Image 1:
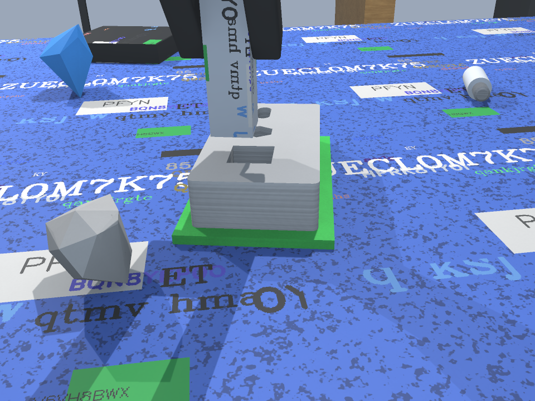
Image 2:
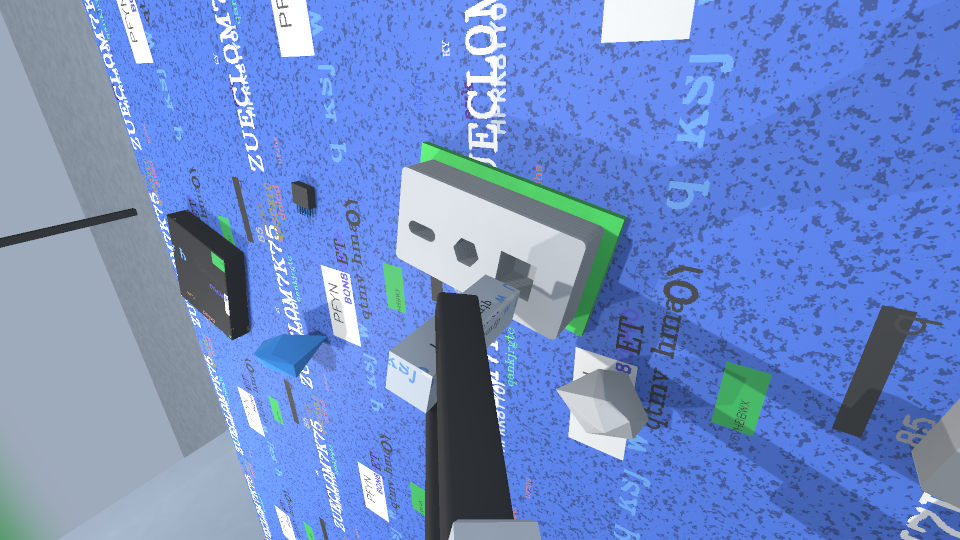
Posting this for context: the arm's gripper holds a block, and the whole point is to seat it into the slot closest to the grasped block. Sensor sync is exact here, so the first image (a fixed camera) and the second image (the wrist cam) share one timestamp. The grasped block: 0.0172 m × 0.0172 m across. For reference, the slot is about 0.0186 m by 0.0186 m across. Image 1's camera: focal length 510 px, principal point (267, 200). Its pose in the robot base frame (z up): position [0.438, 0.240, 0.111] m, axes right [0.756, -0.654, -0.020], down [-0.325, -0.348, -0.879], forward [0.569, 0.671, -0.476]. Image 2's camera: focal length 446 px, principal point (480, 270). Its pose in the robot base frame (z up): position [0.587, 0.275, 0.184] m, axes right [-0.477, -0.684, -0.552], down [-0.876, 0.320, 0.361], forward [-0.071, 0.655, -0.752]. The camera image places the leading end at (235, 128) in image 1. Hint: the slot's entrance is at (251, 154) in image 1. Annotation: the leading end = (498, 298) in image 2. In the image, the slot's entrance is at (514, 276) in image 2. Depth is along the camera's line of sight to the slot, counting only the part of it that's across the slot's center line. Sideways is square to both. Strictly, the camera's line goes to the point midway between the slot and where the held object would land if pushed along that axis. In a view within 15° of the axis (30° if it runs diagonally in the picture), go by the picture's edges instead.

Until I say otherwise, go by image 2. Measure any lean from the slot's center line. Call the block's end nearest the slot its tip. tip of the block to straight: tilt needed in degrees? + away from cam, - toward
-2°
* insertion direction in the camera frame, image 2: [0.55, -0.36, 0.75]
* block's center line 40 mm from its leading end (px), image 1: (229, 30)
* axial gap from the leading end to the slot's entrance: 11.5 mm
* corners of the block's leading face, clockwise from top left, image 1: (218, 119), (258, 120), (252, 138), (210, 136)
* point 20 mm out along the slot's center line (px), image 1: (249, 109)
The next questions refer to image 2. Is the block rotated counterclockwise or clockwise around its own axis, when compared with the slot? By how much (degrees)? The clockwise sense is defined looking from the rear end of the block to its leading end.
clockwise, 1°
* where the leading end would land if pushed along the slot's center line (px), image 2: (511, 288)
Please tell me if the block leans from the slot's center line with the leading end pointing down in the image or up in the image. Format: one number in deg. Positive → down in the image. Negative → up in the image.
-3
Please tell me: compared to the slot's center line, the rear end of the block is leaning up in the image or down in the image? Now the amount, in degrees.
down, 3°
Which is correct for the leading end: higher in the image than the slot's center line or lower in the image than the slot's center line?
lower
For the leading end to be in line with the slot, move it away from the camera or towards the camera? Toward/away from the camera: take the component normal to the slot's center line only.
towards
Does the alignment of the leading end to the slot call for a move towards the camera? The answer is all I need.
yes
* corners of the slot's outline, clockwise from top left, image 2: (501, 250), (537, 267), (527, 302), (493, 284)
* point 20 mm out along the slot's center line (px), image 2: (490, 294)
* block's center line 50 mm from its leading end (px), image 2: (432, 359)
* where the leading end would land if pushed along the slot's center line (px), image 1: (236, 154)
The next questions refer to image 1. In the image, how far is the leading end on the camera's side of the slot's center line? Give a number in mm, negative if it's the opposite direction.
-0.9
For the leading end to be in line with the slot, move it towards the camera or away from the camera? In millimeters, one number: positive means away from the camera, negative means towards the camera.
-0.9
